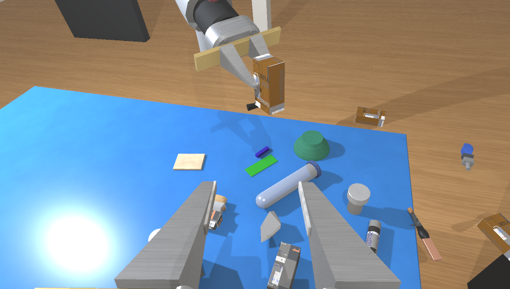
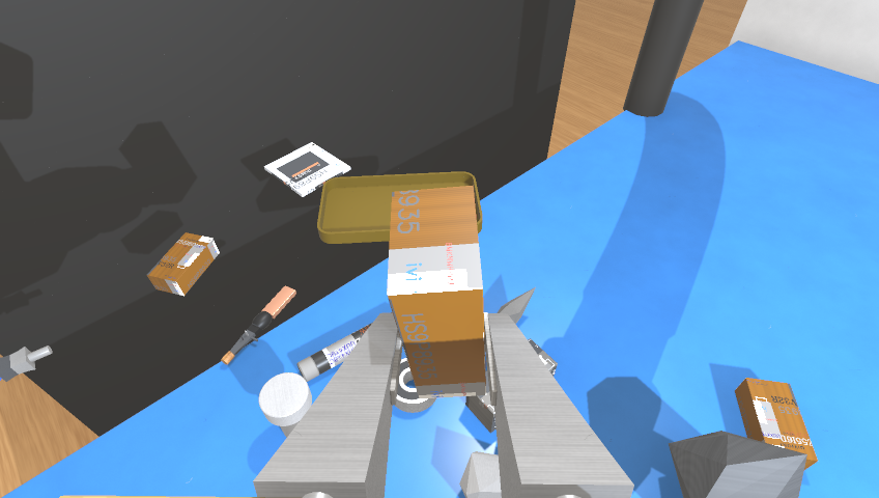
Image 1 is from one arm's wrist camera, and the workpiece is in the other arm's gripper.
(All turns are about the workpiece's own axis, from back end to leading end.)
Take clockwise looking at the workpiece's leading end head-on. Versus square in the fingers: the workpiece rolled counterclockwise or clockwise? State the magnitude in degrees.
5 deg clockwise
